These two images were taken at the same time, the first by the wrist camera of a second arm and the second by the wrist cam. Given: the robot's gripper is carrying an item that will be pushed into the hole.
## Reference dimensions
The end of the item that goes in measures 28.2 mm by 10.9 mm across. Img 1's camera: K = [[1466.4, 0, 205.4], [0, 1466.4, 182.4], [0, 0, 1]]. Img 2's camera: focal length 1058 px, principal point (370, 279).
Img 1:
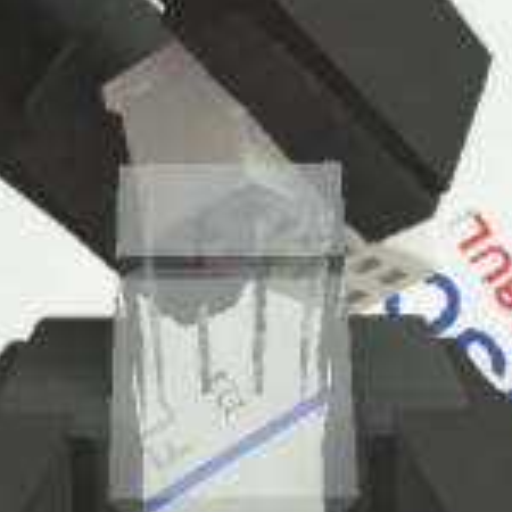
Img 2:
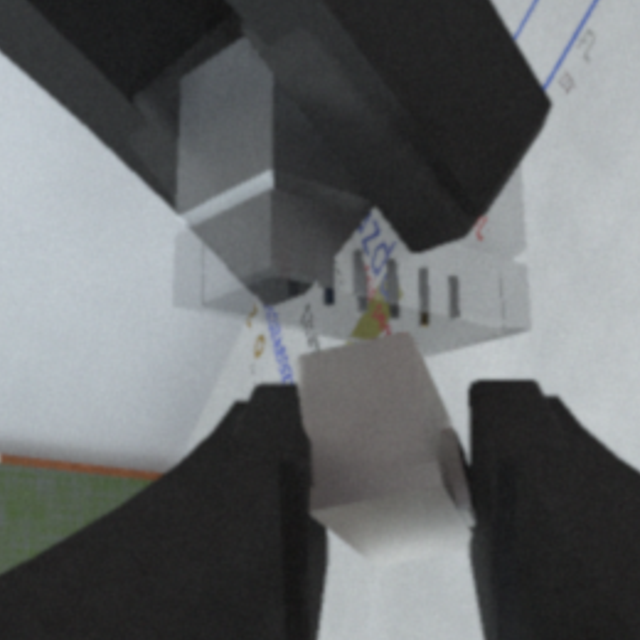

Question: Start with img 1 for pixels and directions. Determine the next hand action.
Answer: Tilt the item's tail end 12 degrees right, pivoting on its leading end. Twist it 37 degrees counterclockwise, as seen from its tail end. Shift the item 5.8 mm left and 8.0 mm to the near side. Then push it straight in.
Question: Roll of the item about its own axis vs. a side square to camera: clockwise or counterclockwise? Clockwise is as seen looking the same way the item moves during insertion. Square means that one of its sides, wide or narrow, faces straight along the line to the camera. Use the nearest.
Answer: Clockwise
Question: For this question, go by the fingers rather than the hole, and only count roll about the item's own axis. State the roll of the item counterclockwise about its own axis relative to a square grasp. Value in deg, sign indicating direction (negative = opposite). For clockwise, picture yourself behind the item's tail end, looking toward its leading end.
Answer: 10
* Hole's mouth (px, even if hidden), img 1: (230, 269)
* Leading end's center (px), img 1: (304, 257)
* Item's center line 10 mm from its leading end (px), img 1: (276, 154)
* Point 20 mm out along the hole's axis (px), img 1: (228, 49)
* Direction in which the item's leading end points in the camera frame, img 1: [0.20, 0.85, -0.49]
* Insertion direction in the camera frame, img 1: [0.00, 0.87, -0.49]
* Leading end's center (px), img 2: (380, 390)
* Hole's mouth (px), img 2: (361, 319)
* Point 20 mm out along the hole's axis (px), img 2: (363, 539)
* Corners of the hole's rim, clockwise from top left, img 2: (195, 305), (273, 275), (510, 331), (427, 352)
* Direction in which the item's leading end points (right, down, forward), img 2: [-0.16, -0.89, 0.43]
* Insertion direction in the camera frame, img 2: [-0.02, -0.95, 0.30]
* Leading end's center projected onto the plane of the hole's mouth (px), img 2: (379, 343)
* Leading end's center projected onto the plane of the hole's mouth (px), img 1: (306, 312)
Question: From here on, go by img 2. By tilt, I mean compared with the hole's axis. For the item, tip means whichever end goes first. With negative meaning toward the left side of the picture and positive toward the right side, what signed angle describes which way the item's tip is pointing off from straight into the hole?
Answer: -8°
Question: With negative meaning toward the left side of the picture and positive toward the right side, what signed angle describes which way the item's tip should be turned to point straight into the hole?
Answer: +8°
